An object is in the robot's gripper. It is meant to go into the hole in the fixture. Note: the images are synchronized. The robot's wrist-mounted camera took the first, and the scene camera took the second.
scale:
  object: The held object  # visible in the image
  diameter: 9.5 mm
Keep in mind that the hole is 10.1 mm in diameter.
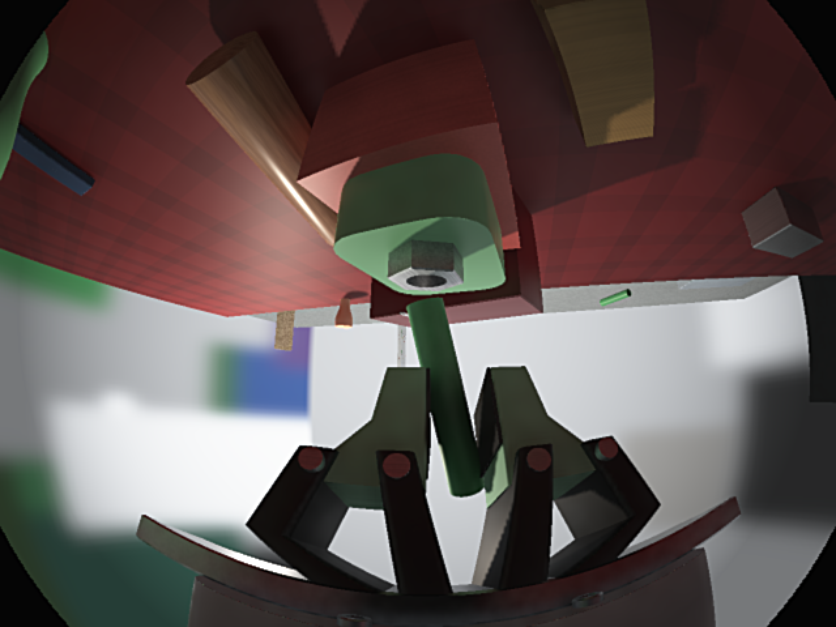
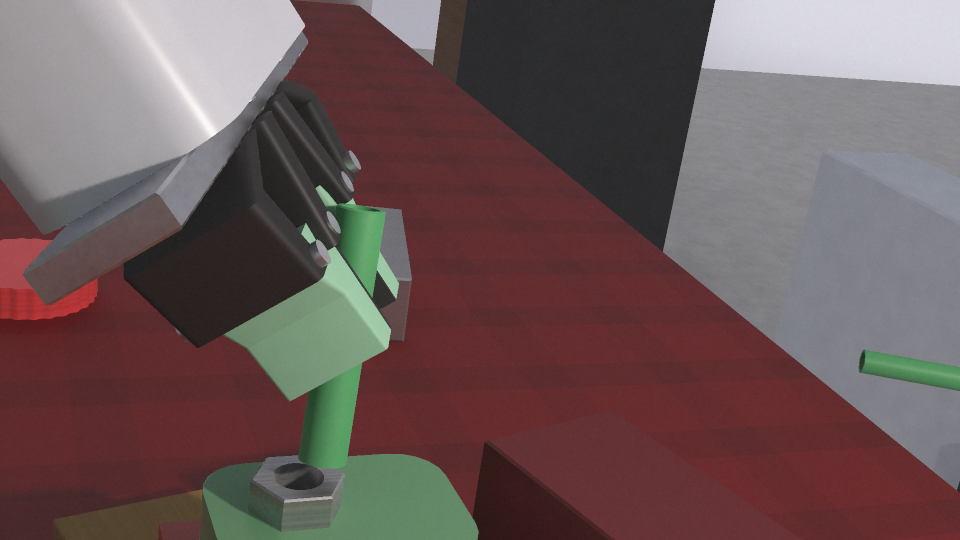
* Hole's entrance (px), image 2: (298, 476)
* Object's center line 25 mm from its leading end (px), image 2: (341, 336)
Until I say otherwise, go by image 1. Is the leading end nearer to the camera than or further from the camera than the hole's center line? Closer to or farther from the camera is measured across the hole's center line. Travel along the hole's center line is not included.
Further
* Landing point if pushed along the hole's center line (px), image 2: (320, 480)
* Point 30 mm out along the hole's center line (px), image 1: (425, 406)
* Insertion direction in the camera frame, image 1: [0.01, -0.98, 0.21]
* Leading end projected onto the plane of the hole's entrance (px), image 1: (424, 286)
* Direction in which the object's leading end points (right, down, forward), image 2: [-0.17, 0.98, 0.14]
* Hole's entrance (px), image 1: (426, 281)
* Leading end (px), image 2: (322, 460)
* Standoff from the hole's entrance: 4.4 mm
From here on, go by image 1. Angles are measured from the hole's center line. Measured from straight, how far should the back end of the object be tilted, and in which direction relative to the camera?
2°, toward the camera
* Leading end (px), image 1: (424, 303)
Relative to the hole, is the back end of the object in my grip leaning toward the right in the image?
Yes
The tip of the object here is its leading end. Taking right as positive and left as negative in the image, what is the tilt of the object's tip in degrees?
-13°
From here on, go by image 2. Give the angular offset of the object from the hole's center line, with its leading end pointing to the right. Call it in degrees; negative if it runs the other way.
-3
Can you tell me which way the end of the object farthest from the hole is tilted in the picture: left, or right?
Right
